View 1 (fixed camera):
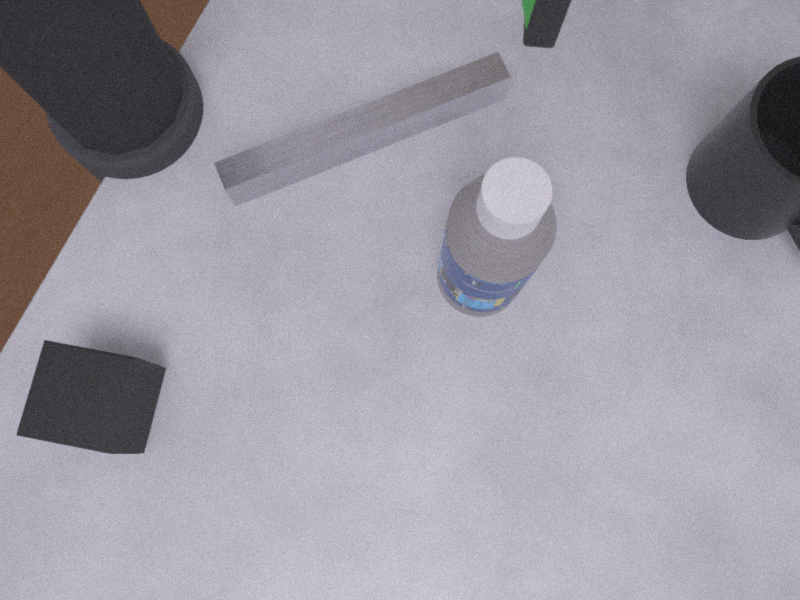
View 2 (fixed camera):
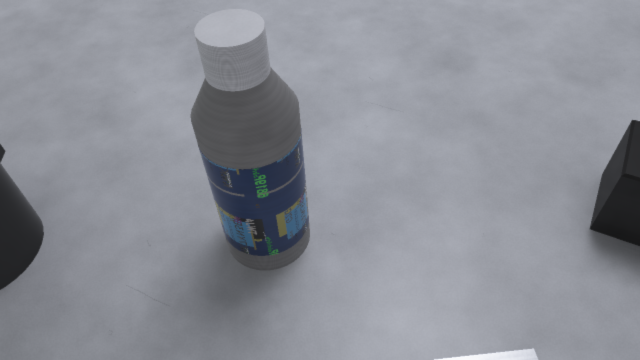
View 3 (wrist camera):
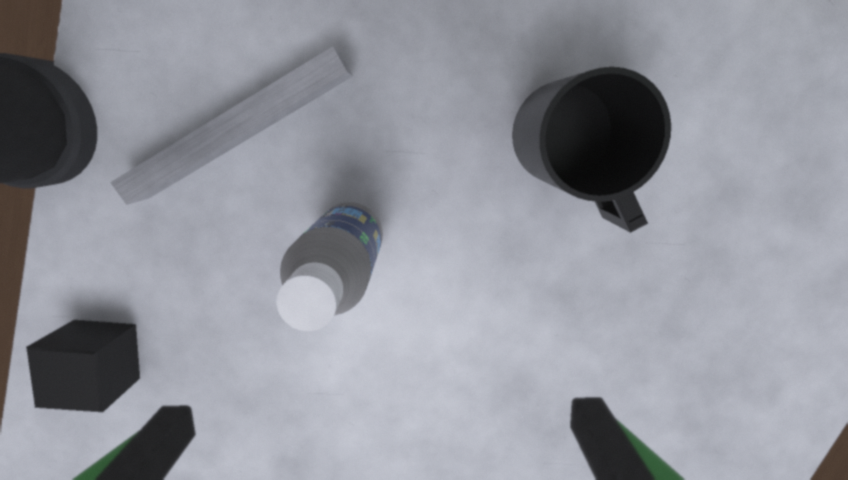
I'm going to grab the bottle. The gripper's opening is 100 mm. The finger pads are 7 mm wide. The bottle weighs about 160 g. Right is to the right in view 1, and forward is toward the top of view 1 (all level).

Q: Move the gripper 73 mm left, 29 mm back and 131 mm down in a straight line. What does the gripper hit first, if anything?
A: Nothing
